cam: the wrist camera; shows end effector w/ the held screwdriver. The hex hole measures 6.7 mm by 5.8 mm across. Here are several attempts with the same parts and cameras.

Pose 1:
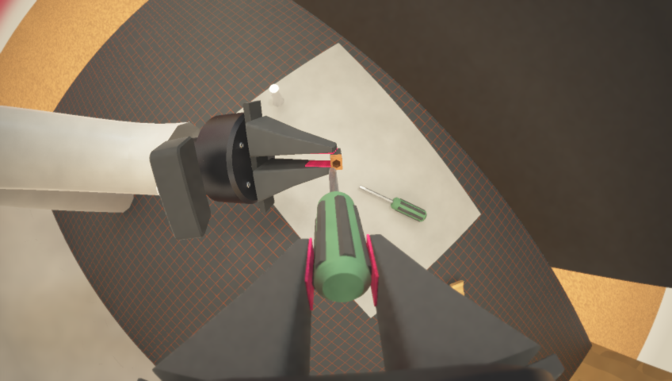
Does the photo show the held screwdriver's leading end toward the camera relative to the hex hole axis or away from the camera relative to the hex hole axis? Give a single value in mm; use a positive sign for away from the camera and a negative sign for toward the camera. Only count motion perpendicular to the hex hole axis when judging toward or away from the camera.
5.1
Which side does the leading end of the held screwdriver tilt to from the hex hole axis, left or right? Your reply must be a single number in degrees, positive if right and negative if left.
-1
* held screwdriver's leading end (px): x=332, y=170
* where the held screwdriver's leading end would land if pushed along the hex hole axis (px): x=332, y=170

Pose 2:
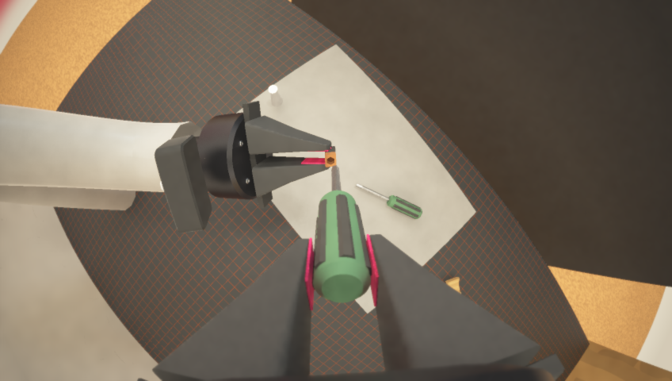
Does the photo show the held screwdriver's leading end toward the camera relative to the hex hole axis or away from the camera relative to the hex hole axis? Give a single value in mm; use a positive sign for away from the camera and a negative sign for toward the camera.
2.4
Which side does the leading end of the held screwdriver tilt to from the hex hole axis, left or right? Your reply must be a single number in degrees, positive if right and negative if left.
0
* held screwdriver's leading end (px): x=335, y=168
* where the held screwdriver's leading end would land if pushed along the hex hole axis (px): x=334, y=163

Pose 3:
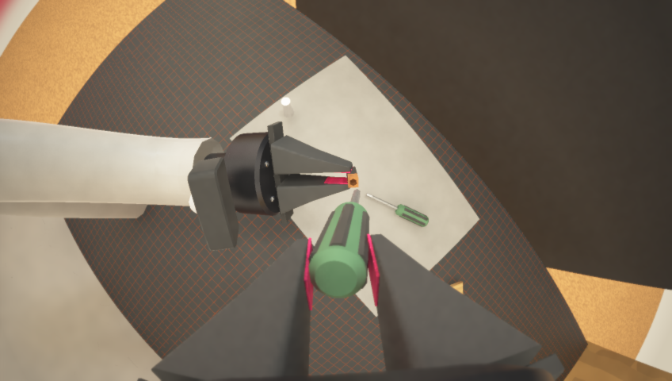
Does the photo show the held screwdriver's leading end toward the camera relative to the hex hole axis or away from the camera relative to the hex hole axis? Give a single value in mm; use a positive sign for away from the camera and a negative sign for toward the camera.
-0.8
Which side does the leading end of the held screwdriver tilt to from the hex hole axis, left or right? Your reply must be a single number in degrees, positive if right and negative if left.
6
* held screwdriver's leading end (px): x=356, y=192
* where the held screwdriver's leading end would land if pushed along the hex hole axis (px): x=354, y=181

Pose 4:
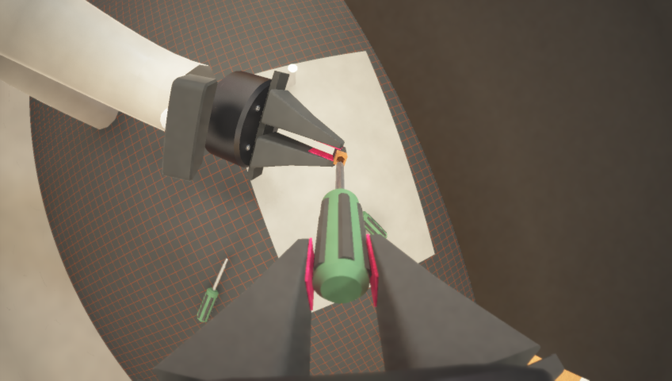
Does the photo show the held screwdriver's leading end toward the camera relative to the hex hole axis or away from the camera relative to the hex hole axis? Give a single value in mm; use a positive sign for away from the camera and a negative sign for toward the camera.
1.0
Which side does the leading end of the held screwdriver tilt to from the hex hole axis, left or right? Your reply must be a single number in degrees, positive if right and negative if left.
2
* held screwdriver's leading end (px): x=339, y=164
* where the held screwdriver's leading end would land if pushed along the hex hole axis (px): x=339, y=161

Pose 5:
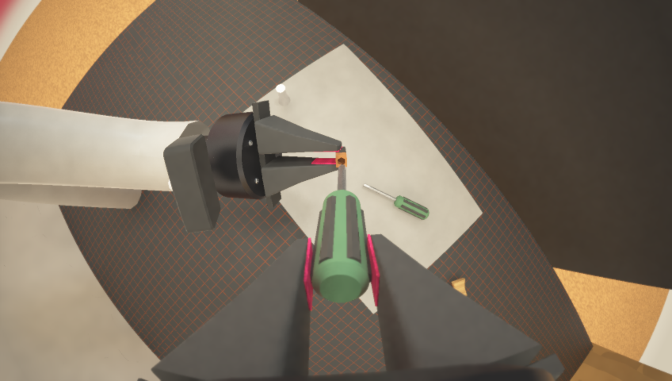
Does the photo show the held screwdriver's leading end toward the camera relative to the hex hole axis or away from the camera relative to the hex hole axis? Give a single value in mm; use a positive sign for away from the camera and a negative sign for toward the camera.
1.5
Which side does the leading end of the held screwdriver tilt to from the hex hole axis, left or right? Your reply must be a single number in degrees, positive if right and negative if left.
2
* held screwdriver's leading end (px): x=342, y=167
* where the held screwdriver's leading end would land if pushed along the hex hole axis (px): x=341, y=163

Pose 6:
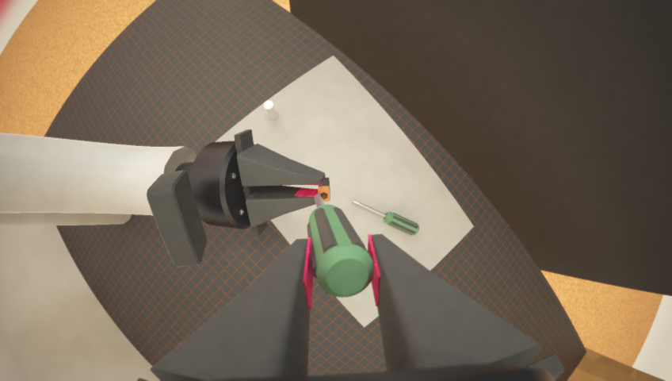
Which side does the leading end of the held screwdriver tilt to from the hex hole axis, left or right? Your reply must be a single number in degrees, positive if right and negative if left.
-6
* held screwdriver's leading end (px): x=317, y=197
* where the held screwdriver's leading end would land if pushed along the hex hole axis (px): x=317, y=196

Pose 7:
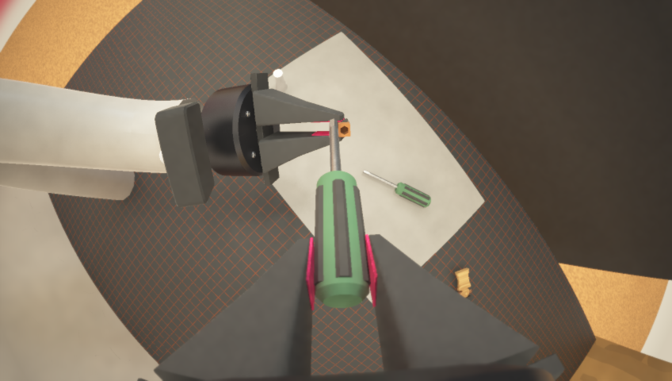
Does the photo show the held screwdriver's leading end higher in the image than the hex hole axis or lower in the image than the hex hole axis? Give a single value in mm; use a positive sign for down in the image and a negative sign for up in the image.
-8.2
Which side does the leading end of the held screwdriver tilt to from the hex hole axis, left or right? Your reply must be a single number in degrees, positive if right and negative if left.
-1
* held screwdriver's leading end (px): x=333, y=121
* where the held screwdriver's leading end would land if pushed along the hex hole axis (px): x=333, y=119

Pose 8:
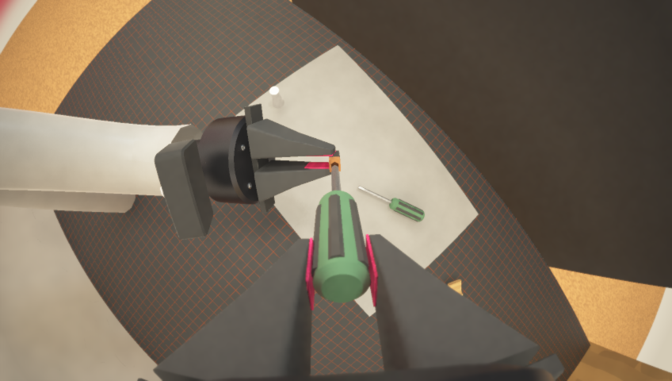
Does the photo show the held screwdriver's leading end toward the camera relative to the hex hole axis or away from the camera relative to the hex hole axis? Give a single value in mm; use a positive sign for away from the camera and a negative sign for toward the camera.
0.0
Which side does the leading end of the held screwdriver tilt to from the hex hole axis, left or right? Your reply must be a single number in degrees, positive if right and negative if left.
0
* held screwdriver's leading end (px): x=335, y=168
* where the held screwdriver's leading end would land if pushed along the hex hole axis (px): x=334, y=165
